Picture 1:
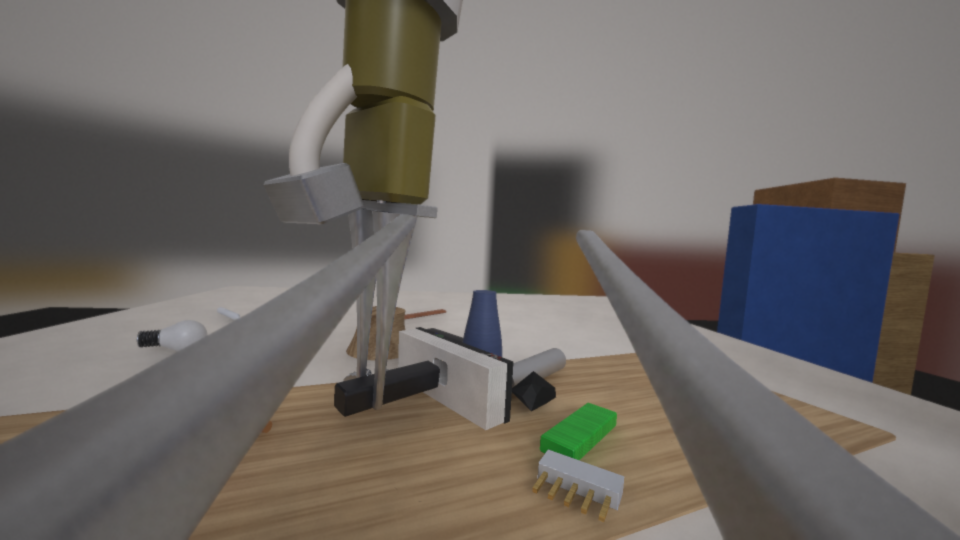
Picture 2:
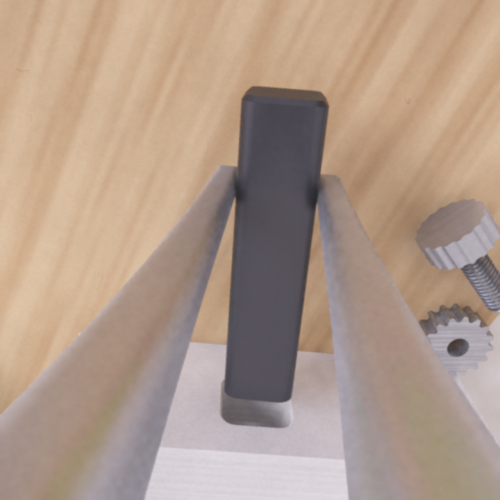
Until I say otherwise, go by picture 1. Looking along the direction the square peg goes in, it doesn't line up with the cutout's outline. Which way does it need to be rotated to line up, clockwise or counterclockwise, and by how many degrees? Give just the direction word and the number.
counterclockwise 5
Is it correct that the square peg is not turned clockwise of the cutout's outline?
No
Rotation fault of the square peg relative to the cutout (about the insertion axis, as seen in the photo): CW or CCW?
CW
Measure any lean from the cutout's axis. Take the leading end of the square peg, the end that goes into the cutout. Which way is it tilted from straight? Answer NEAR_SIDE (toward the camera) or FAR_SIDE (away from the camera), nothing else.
FAR_SIDE
